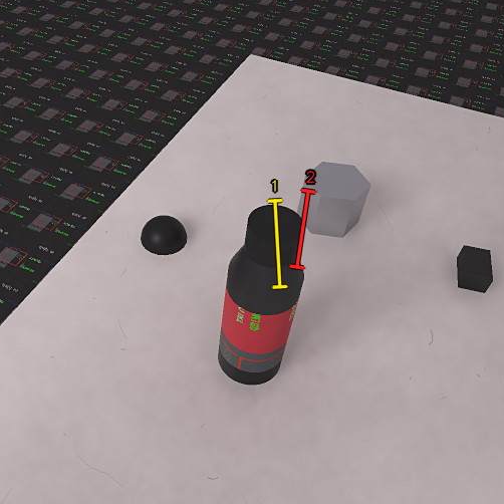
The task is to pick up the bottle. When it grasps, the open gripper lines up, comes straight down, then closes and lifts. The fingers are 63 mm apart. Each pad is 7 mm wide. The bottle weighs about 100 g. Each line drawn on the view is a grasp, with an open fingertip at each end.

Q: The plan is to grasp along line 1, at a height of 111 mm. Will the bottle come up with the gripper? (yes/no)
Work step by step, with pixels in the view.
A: Open fingertips: [279, 286] and [275, 200]
Way in: clear.
The fingers overlap it by 10 mm from their tips.
Width at the pads: 27 mm
Once gripped, the pads press on it head-on.
Weight: about 100 g
Center of mass: [259, 307], 2 mm horizontally from the middle of where it's gripped
The pads can hold that.
Answer: yes
